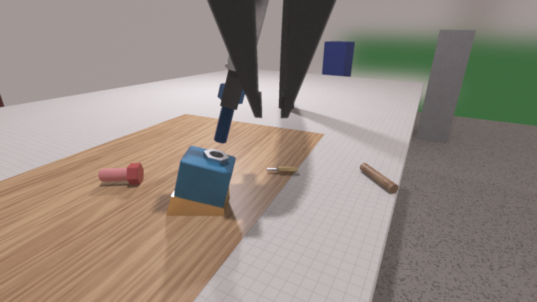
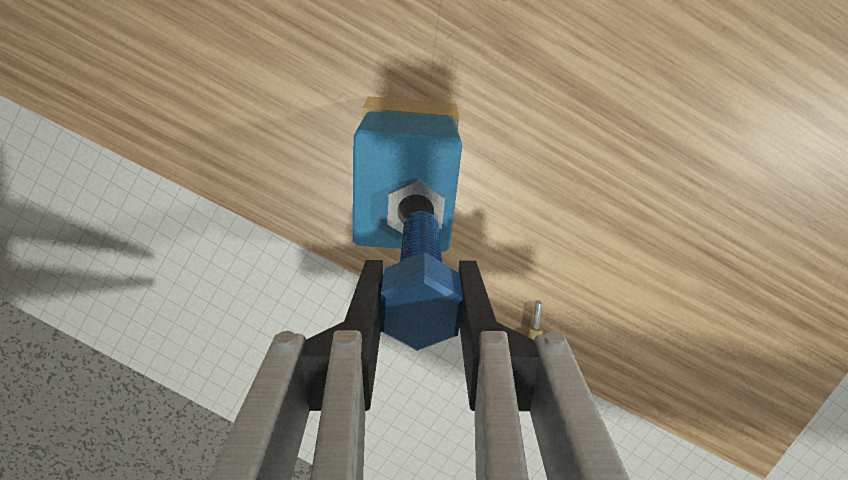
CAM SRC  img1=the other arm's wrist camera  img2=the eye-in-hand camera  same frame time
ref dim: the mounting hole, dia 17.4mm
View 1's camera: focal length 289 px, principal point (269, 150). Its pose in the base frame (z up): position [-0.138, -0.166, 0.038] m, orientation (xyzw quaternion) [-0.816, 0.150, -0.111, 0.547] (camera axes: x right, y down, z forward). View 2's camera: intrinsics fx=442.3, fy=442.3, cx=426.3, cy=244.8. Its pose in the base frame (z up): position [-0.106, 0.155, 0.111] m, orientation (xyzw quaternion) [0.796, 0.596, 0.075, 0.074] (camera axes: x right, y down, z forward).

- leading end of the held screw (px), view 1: (220, 140)
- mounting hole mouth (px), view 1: (216, 154)
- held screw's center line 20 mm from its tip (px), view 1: (223, 125)
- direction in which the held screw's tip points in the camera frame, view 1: [-0.28, 0.89, 0.36]
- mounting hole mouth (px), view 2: (415, 211)
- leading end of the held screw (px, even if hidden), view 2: (421, 227)
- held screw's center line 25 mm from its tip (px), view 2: (421, 254)
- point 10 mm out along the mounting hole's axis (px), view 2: (415, 220)
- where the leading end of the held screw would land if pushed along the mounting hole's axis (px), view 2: (421, 212)
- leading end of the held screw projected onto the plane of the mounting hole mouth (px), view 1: (216, 153)
